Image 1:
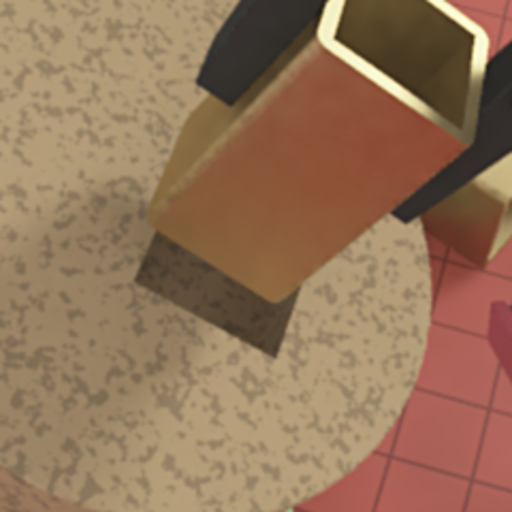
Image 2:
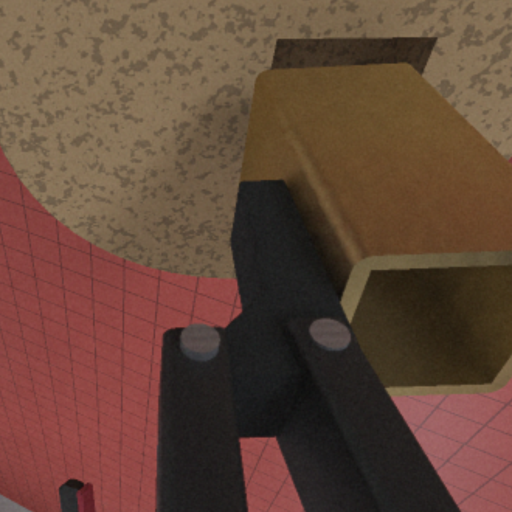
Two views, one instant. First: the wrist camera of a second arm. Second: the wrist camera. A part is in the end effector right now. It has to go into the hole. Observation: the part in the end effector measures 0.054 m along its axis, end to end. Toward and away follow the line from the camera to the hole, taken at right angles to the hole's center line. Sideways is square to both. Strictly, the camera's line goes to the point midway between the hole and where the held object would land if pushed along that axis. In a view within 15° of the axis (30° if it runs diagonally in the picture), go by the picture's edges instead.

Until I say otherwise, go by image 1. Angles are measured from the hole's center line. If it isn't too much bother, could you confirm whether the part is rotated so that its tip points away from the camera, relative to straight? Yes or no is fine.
No

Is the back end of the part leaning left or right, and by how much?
Right, 3°

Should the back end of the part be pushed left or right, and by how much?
Left, 3°

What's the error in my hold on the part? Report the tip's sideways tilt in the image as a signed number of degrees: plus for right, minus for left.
-3°

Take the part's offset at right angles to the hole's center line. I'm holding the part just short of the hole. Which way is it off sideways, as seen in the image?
Left.
